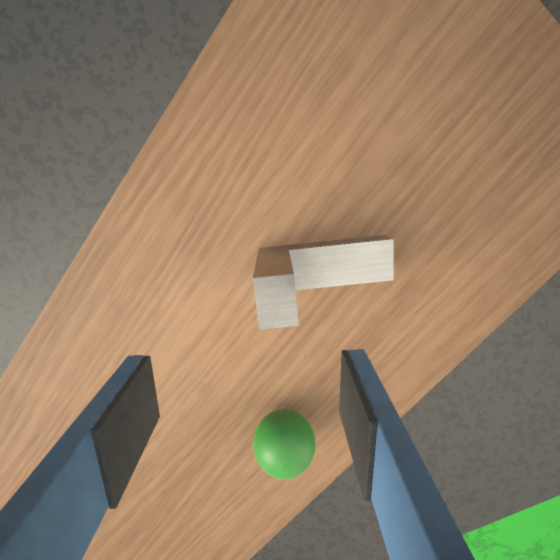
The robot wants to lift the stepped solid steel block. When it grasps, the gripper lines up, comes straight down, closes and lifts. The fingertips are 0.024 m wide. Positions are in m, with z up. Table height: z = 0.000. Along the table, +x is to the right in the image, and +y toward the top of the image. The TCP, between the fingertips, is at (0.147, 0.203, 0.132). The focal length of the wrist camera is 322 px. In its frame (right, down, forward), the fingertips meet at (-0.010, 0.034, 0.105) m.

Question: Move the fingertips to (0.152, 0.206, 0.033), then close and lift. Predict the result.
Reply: It's held firmly, and lifts cleanly.
